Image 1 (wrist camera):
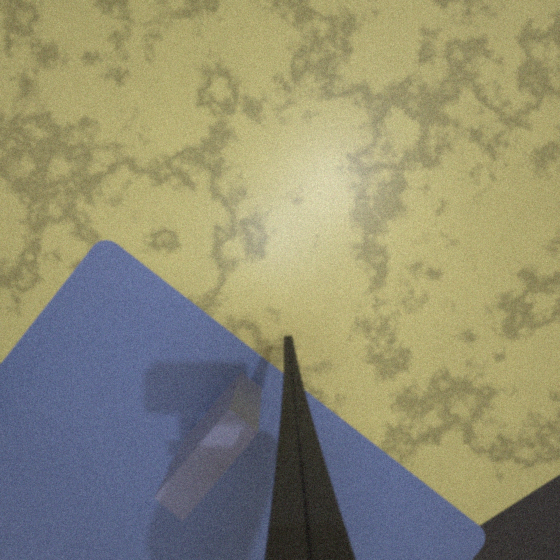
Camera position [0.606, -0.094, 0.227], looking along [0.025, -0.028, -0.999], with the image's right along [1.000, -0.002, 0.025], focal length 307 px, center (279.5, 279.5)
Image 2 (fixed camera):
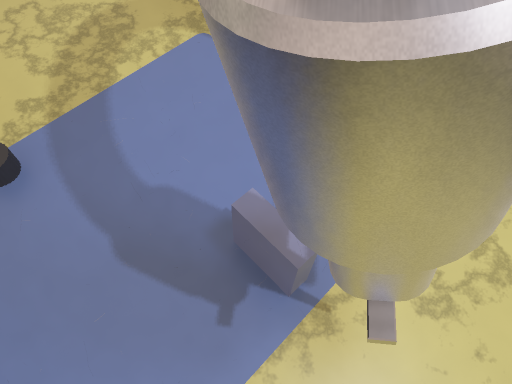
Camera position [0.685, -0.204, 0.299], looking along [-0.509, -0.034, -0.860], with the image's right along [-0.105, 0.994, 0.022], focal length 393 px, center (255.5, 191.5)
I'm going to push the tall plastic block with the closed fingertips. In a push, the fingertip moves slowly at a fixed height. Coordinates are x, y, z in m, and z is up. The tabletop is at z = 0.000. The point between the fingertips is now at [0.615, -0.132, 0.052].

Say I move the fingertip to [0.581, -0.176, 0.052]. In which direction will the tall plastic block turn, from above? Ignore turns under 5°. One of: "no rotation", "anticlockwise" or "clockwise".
no rotation

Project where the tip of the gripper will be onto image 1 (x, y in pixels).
[230, 414]

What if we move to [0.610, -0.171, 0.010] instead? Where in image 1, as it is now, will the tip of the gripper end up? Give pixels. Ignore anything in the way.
[278, 380]

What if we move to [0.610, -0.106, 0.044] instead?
[279, 291]

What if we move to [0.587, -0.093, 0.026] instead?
[243, 270]

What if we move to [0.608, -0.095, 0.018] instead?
[275, 273]

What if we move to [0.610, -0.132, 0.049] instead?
[279, 337]

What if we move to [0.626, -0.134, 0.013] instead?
[301, 328]
